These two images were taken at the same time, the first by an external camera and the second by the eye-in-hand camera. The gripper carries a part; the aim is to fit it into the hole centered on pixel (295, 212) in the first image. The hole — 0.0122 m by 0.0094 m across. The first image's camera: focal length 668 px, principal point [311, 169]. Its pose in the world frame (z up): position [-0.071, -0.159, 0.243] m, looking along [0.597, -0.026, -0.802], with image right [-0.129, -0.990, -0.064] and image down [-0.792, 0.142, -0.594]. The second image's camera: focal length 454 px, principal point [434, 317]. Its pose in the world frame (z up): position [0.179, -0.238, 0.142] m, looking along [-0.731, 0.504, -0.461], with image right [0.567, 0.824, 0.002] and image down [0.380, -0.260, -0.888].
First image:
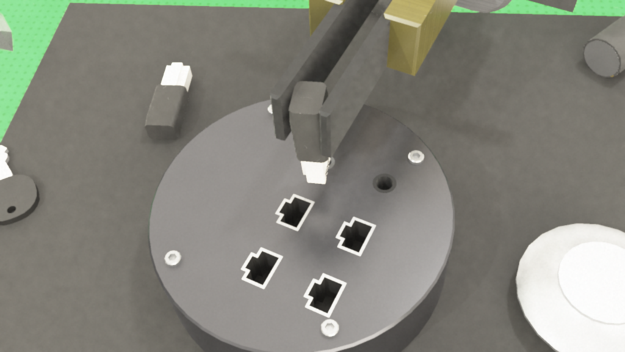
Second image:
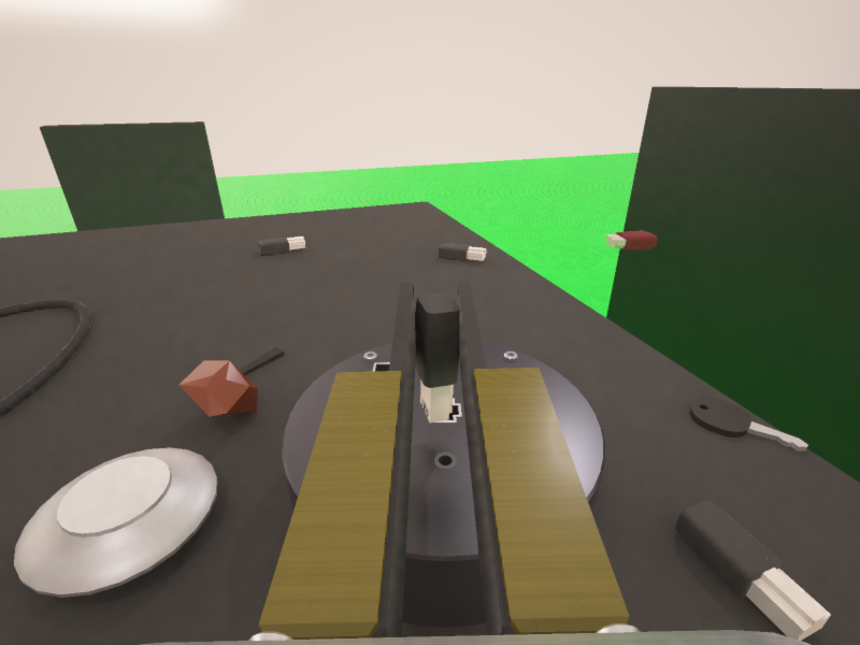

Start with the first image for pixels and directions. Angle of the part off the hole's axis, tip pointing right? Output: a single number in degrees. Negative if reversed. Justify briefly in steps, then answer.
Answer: Tip at [319, 170]
30 mm back along its center line: [311, 118]
If it were straight, that would be at [314, 118]
The difference has a component of 3.2 px left
At about 2.95 px/mm, that's 3.2 / 2.95 = 1.1 mm
Its upper end leans asin(1.1 / 30) = 2° that way, so its tip points right
Final answer: +2
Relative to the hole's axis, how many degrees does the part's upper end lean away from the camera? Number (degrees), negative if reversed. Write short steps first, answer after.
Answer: Tip at [319, 170]
30 mm back along its center line: [311, 118]
If it were straight, that would be at [314, 118]
The difference has a component of 0.4 px closer to the camera
At about 2.24 px/mm, that's 0.4 / 2.24 = 0.2 mm
Its upper end leans asin(0.2 / 30) = 0° that way
Final answer: 0
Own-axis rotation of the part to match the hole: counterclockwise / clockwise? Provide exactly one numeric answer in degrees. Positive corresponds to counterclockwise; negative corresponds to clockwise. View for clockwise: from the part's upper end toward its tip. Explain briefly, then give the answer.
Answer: Across its tip, its midline runs from [307, 169] to [330, 171]
Matched to the hole, that would run from [308, 167] to [329, 174]
So it's rolled about 16° counterclockwise
Final answer: -16
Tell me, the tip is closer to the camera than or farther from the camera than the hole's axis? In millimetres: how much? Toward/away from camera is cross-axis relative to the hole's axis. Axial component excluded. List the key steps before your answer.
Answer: The first image: tip at [319, 170], hole at [295, 212]
The second image: tip at [434, 411], hole at [443, 410]
Let g be the gap along the axis, d the offset away from the first image's camera, and s the offset to the right in the first image
s ≈ 10.6 mm
In the first image it looks 14.0 mm out along the axis: 0.55 g + 0.84 d - 0.03 s = 14.0
In the second image it looks -0.5 mm out along the axis: 0.78 g - 0.52 d - 0.36 s = -0.5
Solving: g = 10.9 mm, d = 9.9 mm
Final answer: 9.9 mm farther
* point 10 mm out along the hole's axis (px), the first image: [293, 197]
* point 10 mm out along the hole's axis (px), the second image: [443, 388]
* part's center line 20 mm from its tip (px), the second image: [436, 361]
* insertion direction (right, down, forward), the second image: [0.00, 0.89, 0.46]
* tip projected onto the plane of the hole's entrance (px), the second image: [434, 435]
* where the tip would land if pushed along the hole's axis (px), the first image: [320, 187]
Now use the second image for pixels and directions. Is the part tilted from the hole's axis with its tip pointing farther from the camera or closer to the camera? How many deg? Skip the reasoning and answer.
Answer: 1 degree closer
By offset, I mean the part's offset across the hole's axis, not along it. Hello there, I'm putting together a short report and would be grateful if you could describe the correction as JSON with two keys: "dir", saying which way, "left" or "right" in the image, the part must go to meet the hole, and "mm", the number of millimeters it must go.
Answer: {"dir": "right", "mm": 3.3}
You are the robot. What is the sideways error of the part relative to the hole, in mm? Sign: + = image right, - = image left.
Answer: -3.3 mm
